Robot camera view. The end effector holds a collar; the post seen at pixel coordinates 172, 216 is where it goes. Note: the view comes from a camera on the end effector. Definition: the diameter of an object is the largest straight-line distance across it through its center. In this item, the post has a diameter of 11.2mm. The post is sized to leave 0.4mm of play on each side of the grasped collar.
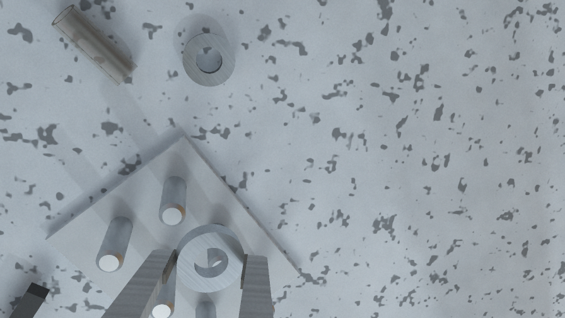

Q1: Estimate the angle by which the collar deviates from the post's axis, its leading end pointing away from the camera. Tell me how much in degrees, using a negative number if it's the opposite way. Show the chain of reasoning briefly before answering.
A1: Leading end at (208, 253)
10 mm back along its center line: (212, 268)
If it were straight, that would be at (209, 268)
The difference has a component of 0.0 px nearer to the camera
At about 2.53 px/mm, that's 0.0 / 2.53 = 0.0 mm
Its back end leans asin(0.0 / 10) = 0° that way
Answer: 0
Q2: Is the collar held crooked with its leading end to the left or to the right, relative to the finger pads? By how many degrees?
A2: 17° left
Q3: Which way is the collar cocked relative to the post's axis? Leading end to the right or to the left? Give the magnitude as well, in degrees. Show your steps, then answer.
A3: Leading end at (208, 253)
10 mm back along its center line: (212, 268)
If it were straight, that would be at (209, 268)
The difference has a component of 3.0 px to the right
At about 2.93 px/mm, that's 3.0 / 2.93 = 1.0 mm
Its back end leans asin(1.0 / 10) = 6° that way, so its leading end points to the left
Answer: 6° left
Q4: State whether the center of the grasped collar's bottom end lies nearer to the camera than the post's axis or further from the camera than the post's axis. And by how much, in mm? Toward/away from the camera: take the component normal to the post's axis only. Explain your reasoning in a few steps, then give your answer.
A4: Leading end at (208, 253), post at (172, 216)
Gap along the axis ≈ 29.0 mm
Pushed straight on, it lands at (206, 218)
Its miss has a component of 3.0 px further from the camera
Scale that way ≈ 2.14 px/mm
Offset = 3.0 / 2.14 = 1.4 mm
Answer: 1.4 mm further
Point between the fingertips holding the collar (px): (210, 256)
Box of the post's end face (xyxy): [162, 207, 181, 225]
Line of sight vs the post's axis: 25°
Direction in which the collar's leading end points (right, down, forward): [-0.29, -0.31, 0.90]
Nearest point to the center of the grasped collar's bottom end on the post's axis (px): (168, 251)
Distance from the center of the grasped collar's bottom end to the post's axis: 14.3 mm
